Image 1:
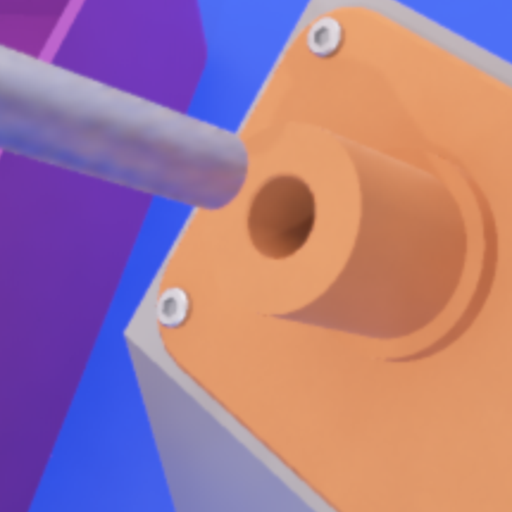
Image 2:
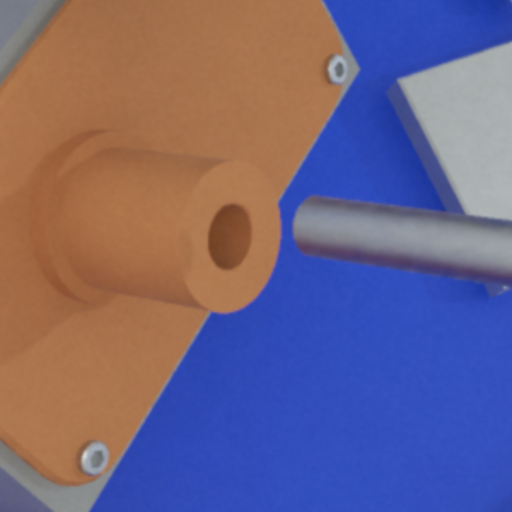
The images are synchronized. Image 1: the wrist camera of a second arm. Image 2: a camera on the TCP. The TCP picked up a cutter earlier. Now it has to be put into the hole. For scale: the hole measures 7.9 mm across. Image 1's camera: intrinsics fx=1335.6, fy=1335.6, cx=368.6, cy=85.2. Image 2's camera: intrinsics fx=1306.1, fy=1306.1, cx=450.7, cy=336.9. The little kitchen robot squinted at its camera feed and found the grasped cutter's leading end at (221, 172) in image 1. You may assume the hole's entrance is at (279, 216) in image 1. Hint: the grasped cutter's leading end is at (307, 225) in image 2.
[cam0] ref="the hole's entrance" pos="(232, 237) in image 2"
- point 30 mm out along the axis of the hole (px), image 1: (39, 141)
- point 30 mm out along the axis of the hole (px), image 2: (446, 270)
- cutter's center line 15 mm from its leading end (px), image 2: (418, 240)
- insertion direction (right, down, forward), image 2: [-0.85, -0.16, 0.51]
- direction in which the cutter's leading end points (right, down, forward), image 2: [-0.85, -0.16, 0.51]
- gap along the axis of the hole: 0.0119 m
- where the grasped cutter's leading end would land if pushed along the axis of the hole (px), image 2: (227, 213)
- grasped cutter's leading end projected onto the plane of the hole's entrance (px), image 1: (303, 199)

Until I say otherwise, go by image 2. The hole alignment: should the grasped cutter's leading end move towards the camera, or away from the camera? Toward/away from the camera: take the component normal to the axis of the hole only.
away

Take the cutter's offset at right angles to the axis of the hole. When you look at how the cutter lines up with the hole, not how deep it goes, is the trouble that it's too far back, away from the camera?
No

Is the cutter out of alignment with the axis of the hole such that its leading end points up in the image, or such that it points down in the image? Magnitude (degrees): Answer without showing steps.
0°

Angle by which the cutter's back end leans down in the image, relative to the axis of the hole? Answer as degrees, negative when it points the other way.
0

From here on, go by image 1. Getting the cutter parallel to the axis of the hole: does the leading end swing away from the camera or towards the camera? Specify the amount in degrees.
0°

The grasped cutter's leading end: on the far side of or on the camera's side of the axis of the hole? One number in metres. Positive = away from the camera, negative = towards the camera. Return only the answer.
-0.0021

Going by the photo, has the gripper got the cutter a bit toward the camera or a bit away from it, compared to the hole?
A bit toward the camera, 2.1 mm.

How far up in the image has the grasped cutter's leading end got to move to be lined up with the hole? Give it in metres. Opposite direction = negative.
-0.0022

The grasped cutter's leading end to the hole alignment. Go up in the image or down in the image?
down
